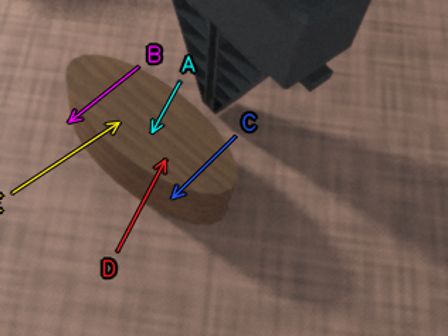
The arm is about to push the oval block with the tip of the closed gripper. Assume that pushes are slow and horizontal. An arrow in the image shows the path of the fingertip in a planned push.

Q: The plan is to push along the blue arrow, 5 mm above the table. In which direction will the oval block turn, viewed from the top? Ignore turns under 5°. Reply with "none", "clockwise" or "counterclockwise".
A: clockwise
